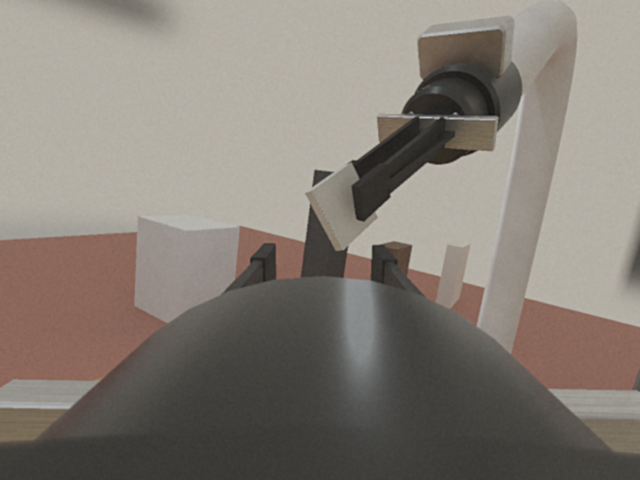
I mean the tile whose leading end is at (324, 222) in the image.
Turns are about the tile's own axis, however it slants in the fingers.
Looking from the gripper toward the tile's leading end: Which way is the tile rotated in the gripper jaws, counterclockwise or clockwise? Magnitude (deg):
clockwise, 23 degrees
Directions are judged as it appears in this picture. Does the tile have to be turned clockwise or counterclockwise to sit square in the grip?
clockwise
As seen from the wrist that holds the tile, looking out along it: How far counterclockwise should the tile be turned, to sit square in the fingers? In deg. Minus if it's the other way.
23
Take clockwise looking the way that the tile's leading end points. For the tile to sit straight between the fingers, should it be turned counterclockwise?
yes
